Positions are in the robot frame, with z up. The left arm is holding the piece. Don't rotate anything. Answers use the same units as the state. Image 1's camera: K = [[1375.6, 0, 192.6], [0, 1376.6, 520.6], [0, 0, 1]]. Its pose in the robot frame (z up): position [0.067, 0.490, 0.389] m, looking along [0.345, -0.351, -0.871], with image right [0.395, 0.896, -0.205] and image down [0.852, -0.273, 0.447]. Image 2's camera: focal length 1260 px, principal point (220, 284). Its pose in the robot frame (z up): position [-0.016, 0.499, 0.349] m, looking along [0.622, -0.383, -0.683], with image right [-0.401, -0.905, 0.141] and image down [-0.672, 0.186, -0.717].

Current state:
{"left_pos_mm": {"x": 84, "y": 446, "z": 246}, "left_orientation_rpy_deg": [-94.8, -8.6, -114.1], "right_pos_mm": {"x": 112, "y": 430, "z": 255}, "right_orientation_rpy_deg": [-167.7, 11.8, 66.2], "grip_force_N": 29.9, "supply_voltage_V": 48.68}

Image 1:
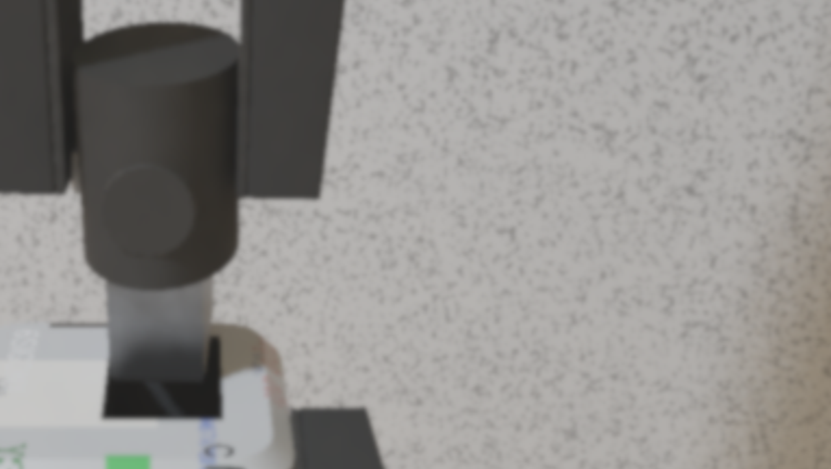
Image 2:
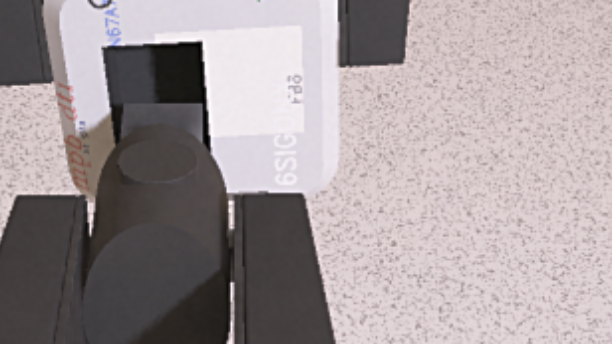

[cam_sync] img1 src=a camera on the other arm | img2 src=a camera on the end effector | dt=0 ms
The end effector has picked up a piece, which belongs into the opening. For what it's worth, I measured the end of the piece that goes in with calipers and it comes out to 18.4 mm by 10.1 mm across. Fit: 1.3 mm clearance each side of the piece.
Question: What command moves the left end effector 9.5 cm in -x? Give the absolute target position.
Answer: {"x": -11, "y": 446, "z": 246}
